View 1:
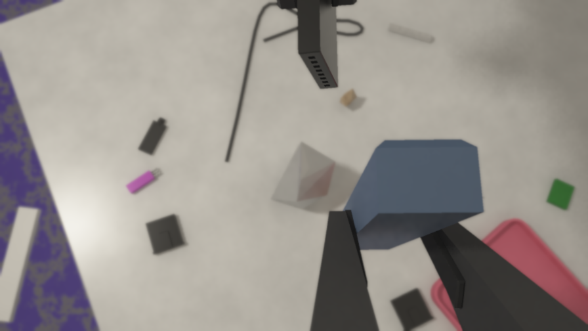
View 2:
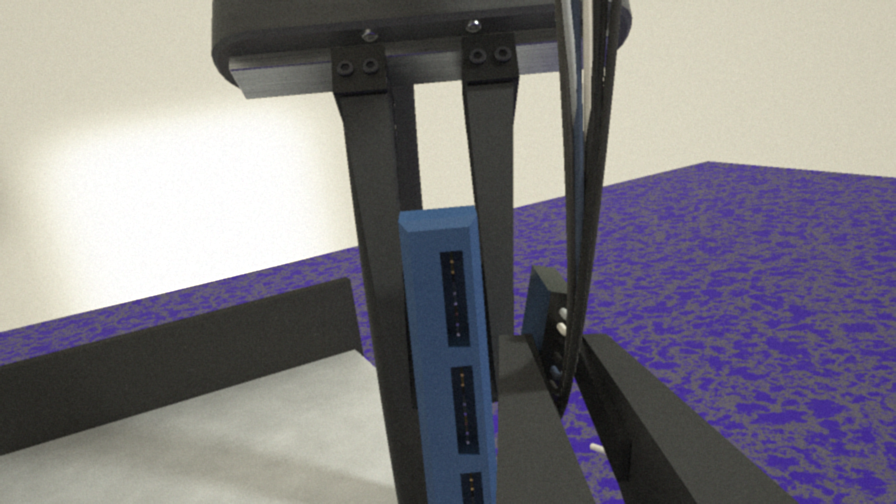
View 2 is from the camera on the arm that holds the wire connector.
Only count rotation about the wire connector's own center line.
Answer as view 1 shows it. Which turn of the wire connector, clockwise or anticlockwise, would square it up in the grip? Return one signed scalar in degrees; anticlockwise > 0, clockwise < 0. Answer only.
-8.3

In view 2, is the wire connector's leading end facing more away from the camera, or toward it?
away
